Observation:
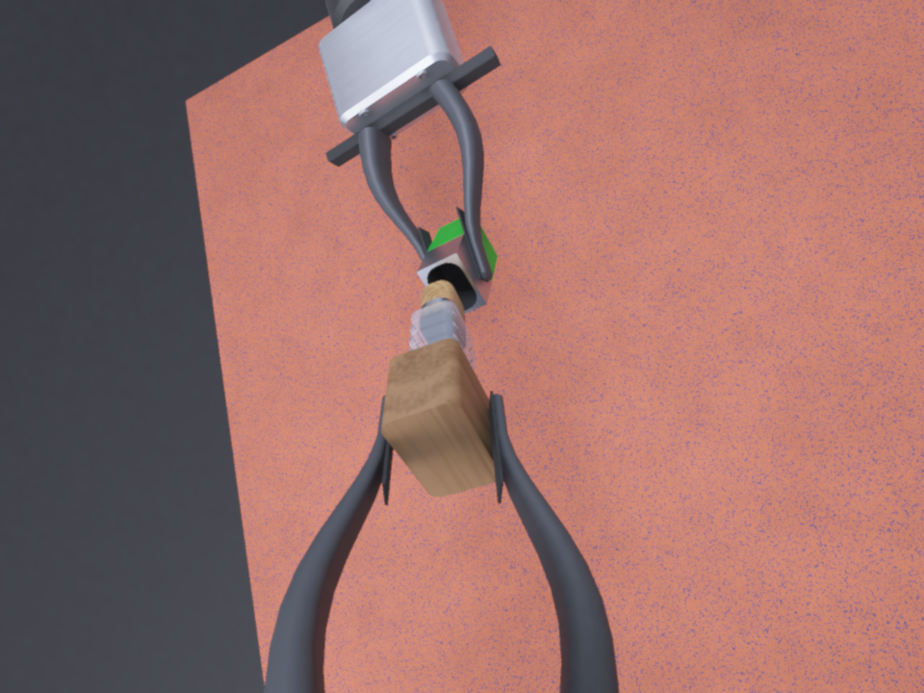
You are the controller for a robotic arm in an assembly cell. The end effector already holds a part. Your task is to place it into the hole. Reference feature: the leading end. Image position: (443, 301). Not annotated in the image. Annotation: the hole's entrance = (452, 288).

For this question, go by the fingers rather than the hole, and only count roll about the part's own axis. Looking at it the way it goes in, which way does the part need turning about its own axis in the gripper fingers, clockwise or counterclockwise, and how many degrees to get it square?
24° clockwise
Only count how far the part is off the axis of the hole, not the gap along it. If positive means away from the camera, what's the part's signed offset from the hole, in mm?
+2.8 mm
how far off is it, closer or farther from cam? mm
farther, 2.8 mm
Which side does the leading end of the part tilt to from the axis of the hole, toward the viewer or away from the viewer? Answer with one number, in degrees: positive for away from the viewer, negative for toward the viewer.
-1
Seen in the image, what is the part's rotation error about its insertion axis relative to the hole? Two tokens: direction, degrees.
clockwise 8
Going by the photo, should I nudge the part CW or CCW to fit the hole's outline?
Nudge it 8° CCW.
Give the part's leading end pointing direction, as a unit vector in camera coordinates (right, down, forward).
[-0.03, -0.62, 0.78]
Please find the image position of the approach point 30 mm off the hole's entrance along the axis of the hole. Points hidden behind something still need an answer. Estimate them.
(439, 324)
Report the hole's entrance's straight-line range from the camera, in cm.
22.2 cm
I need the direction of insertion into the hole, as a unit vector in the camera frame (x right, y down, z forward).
[0.15, -0.56, 0.82]
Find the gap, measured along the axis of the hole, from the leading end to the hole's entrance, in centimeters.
0.84
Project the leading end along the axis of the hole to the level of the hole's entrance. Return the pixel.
(446, 292)
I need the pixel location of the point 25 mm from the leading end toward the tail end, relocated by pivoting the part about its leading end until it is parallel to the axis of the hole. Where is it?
(431, 332)
